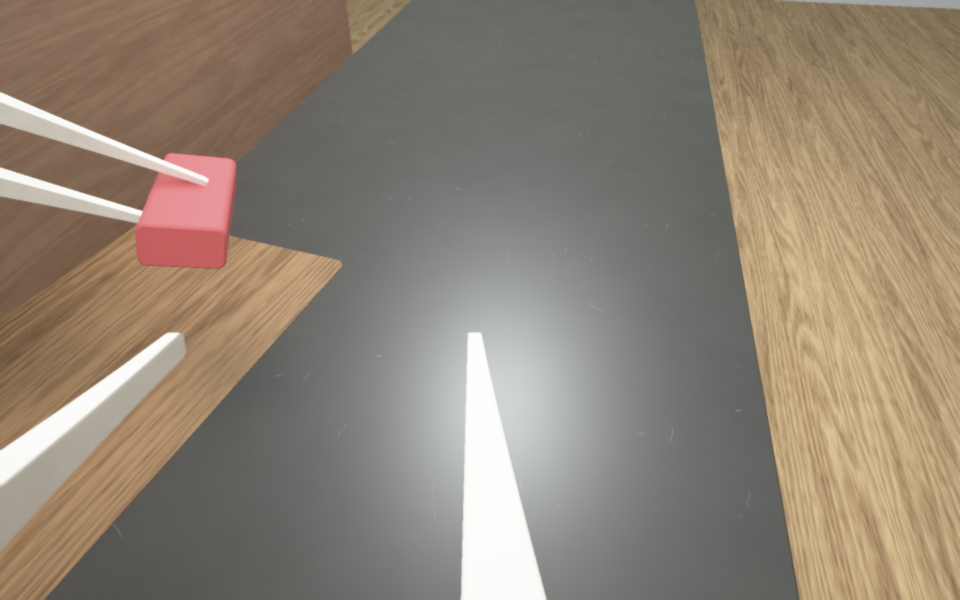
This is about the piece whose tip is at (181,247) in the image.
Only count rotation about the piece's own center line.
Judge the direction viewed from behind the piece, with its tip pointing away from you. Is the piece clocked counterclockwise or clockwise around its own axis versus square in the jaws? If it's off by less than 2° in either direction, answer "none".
clockwise
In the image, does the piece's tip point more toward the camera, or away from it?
toward
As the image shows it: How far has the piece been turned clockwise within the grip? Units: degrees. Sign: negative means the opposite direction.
-14.9
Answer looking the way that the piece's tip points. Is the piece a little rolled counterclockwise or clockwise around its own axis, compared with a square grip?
clockwise
